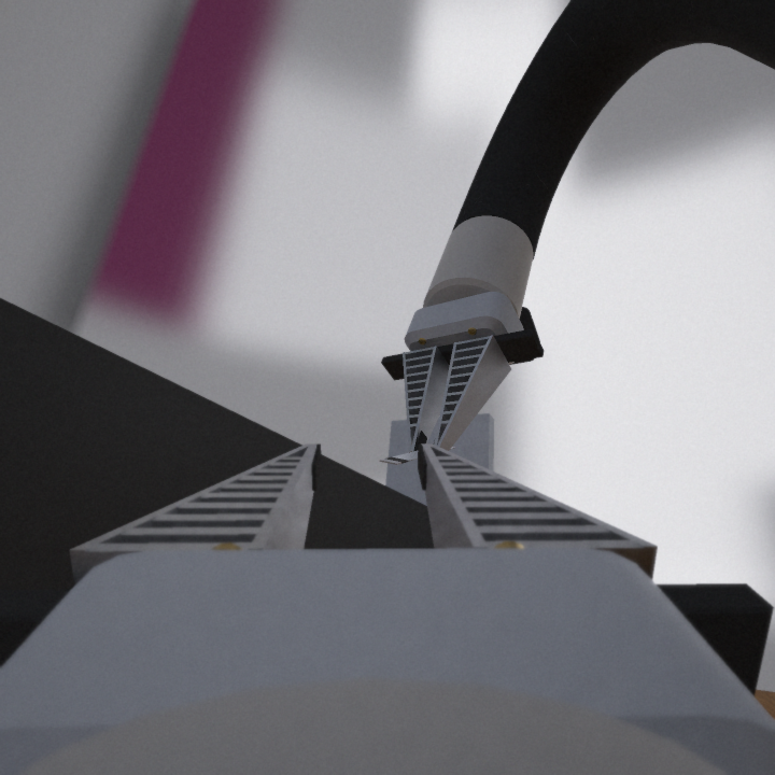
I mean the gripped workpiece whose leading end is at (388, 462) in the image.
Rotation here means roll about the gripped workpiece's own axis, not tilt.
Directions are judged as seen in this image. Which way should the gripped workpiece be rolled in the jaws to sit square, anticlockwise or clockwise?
Anticlockwise
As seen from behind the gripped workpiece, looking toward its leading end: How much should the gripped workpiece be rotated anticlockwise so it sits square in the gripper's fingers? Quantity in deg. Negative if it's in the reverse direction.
-12
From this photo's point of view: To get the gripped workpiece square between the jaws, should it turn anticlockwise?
Yes
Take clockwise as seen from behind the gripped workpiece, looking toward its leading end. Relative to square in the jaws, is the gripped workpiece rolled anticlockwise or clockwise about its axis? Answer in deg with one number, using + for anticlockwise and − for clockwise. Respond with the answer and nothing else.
12
